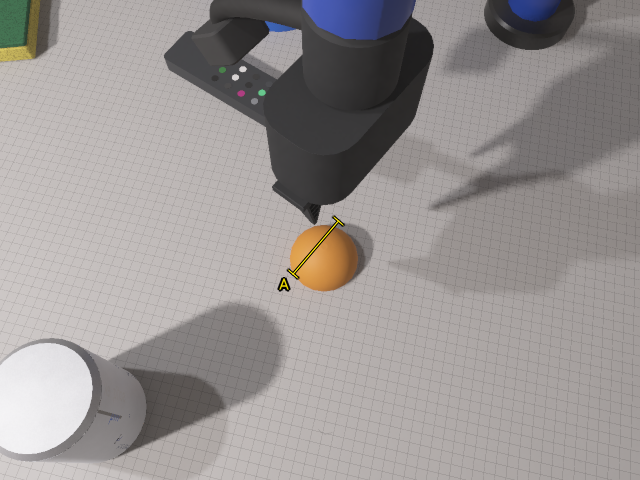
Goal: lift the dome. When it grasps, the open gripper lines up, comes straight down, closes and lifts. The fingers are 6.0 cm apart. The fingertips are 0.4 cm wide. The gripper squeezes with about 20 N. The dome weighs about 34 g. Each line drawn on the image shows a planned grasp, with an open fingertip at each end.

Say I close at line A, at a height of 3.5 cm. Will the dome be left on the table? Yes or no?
Yes
